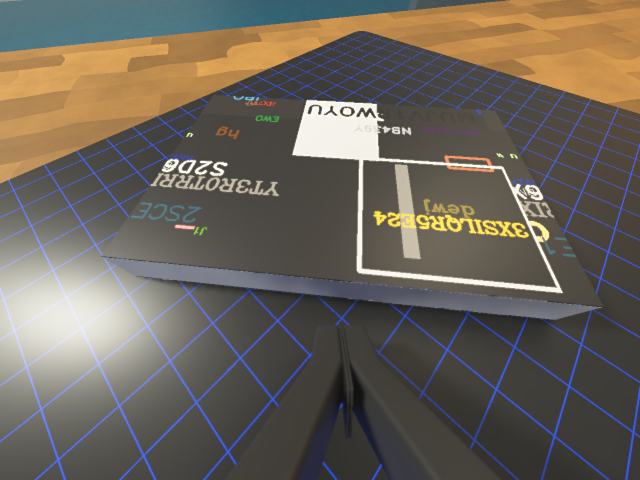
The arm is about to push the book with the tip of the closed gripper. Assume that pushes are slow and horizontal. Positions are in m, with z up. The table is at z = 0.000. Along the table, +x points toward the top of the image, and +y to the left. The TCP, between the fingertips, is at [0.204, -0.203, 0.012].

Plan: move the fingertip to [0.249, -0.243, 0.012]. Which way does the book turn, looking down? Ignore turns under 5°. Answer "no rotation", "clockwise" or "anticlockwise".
anticlockwise

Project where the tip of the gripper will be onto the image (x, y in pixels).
[417, 244]

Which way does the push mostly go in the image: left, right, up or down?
up

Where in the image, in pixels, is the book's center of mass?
[342, 180]

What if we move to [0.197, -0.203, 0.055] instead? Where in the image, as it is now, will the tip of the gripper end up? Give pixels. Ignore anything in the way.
[357, 352]
